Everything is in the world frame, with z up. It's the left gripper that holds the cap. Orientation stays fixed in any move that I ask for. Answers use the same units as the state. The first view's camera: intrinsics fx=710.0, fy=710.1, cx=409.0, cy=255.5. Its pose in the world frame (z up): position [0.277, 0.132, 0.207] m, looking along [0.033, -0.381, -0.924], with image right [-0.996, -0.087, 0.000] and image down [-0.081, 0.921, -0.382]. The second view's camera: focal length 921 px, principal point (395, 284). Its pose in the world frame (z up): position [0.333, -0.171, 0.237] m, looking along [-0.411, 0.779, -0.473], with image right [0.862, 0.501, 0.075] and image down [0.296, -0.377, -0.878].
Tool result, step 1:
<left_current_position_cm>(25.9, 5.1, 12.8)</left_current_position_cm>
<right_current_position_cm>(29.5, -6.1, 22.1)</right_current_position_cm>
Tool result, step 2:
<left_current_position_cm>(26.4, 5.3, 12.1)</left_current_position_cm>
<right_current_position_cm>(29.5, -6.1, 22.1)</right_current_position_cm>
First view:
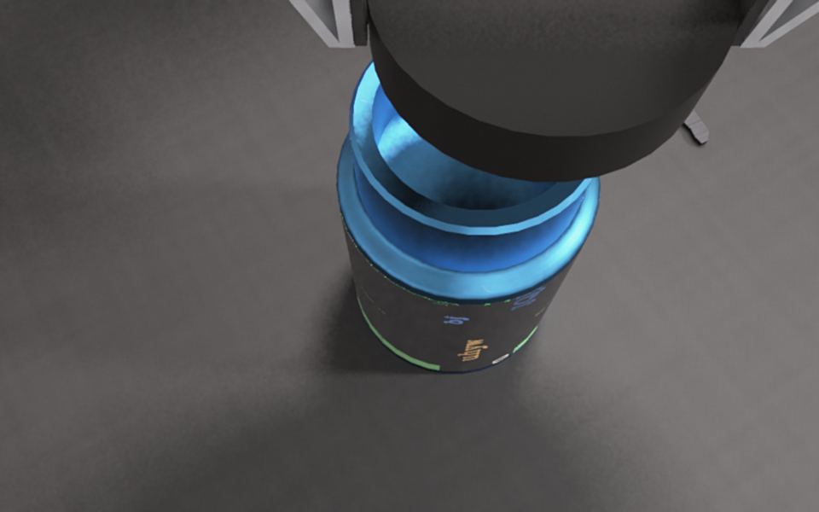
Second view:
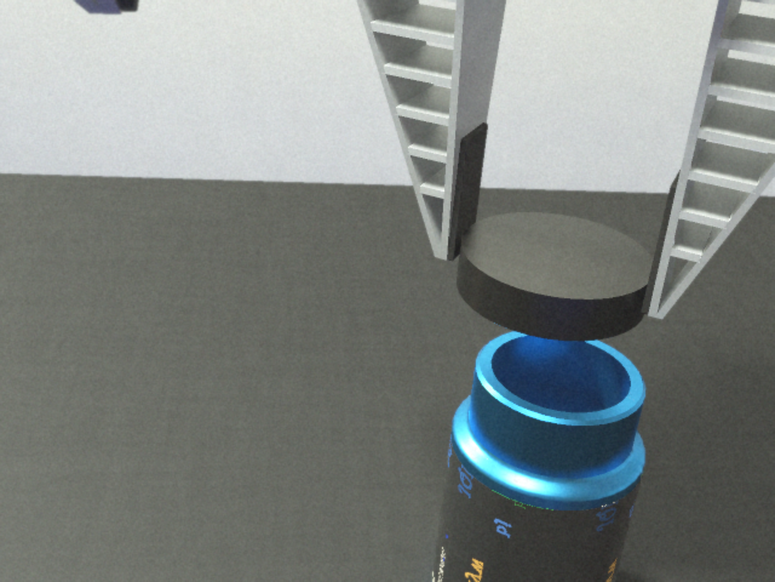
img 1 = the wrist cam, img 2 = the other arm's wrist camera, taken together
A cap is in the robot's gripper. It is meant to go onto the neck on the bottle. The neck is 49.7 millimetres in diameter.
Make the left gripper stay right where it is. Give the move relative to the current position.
(0.0, 0.0, 0.0)
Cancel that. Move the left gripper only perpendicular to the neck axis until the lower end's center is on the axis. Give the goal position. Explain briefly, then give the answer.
Now at (26.4, 5.3, 12.1)
Move by (0.7, 0.0, 0.0)
x: 26.4 + 0.7 = 27.1
y: 5.3 + 0.0 = 5.3
z: 12.1 + 0.0 = 12.1
Answer: (27.1, 5.3, 12.1)
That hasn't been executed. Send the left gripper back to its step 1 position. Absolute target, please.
(25.9, 5.1, 12.8)
